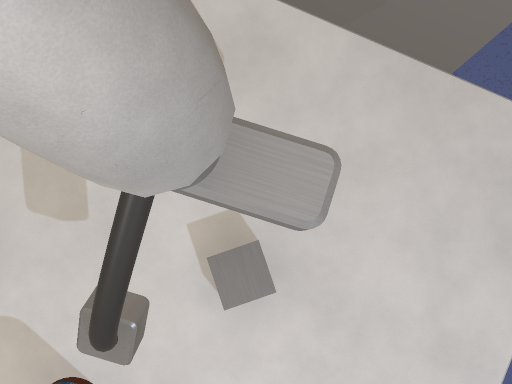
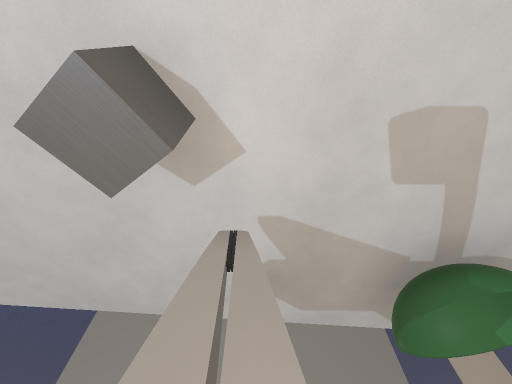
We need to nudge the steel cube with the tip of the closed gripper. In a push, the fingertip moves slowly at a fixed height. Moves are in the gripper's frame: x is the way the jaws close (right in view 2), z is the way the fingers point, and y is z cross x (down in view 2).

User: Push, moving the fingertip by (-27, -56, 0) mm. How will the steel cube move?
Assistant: It slides, and turns counterclockwise by about 20° (seen from above).
